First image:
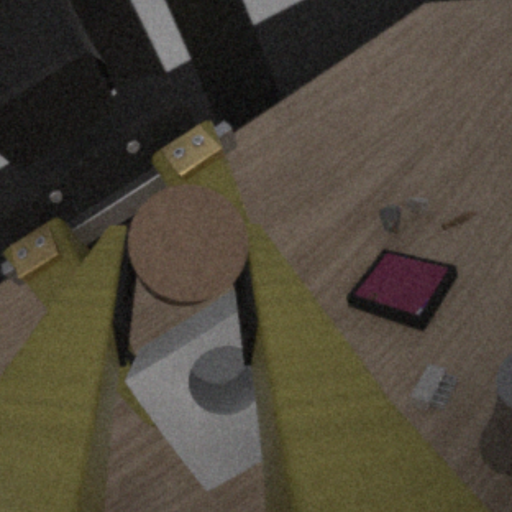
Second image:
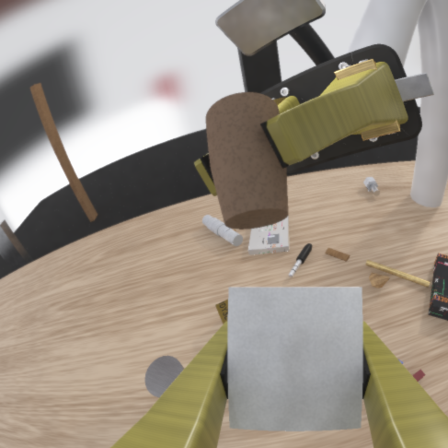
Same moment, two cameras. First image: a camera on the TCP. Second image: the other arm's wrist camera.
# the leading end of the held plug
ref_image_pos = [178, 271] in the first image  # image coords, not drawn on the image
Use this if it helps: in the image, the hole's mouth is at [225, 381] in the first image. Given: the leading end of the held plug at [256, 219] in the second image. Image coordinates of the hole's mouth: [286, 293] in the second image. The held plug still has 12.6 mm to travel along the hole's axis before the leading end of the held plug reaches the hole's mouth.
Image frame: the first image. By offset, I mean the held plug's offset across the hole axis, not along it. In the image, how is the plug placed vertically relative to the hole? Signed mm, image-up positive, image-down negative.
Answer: +28.8 mm
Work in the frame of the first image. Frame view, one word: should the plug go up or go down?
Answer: down
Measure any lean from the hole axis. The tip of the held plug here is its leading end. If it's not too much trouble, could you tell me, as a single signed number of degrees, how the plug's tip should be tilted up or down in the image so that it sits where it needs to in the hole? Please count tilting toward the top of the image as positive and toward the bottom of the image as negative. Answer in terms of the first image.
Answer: +12°
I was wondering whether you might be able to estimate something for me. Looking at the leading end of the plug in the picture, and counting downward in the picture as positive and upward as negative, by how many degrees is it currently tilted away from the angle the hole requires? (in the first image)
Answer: +12°
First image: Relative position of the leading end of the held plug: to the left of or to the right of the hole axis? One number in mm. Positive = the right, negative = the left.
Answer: -11.7
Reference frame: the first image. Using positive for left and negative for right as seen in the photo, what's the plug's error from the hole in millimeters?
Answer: +11.7 mm
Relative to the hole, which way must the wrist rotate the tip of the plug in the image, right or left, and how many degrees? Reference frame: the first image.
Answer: Right, 4 degrees
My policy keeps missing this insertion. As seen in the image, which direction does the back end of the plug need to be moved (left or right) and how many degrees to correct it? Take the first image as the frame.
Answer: Left, 4 degrees
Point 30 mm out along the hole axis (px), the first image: [239, 423]
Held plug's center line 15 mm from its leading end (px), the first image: [182, 258]
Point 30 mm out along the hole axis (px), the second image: [287, 208]
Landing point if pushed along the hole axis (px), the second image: [254, 275]
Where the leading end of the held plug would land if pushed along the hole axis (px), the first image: [178, 269]
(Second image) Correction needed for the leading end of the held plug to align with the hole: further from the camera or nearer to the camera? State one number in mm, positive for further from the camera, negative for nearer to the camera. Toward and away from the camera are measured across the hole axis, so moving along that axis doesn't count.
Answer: 30.0
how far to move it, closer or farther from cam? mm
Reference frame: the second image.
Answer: farther, 30.0 mm
